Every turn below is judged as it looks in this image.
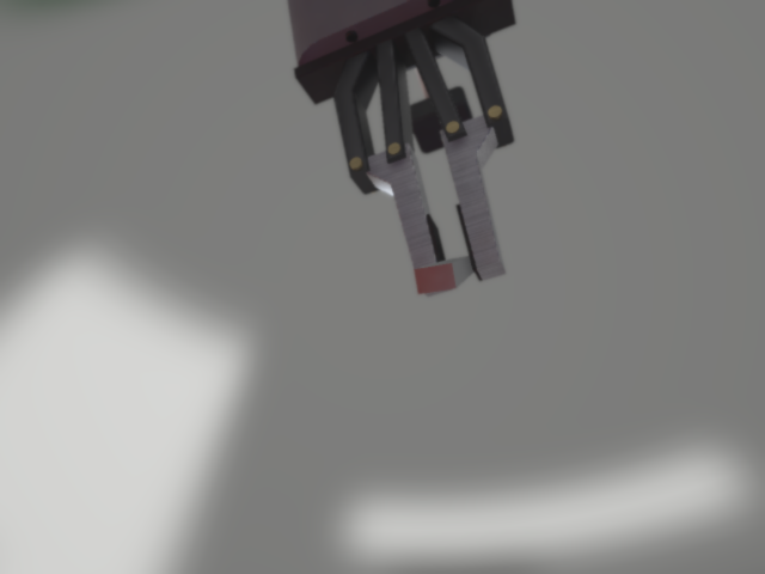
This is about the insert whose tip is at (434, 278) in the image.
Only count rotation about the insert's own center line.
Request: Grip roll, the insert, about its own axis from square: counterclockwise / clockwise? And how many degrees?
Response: clockwise, 8°
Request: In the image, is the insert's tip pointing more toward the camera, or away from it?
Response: toward
